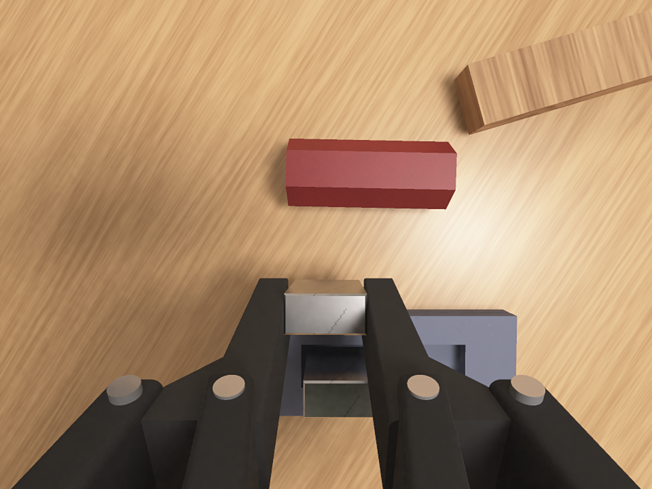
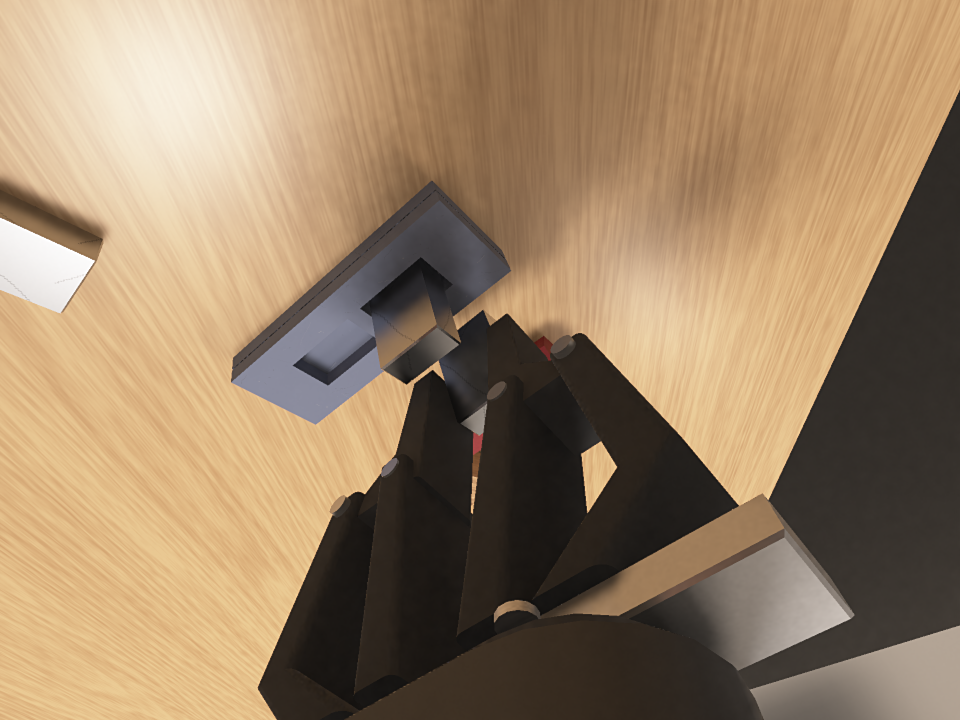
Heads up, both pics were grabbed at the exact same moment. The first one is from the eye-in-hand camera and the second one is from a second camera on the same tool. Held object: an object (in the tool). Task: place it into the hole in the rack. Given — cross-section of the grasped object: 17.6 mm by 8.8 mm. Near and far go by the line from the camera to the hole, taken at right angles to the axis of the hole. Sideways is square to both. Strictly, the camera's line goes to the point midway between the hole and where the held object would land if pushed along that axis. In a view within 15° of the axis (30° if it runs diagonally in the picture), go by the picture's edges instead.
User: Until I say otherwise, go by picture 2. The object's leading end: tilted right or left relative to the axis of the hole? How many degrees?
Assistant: left, 1 deg
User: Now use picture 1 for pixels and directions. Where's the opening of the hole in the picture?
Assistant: [428, 366]
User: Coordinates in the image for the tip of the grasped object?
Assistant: [327, 295]
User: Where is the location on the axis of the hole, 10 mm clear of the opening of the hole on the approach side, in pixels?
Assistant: [437, 379]
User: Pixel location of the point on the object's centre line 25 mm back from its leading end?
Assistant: [325, 311]
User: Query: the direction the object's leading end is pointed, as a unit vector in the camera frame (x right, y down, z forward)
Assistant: [0.02, -0.02, 1.00]
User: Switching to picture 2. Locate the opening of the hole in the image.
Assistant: [337, 353]
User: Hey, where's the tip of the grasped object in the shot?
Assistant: [468, 335]
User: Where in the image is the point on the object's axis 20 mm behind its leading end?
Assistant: [487, 386]
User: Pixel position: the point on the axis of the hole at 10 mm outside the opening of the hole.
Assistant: [339, 379]
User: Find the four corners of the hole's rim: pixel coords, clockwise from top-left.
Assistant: [292, 365], [347, 319], [381, 342], [328, 385]
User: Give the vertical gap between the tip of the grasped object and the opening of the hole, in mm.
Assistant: 2.6 mm
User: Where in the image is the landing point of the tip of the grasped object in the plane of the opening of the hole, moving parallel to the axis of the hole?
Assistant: [466, 329]
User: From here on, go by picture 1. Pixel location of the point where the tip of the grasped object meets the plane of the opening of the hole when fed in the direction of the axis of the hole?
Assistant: [327, 293]
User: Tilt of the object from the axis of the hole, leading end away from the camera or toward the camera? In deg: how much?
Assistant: away, 1 deg
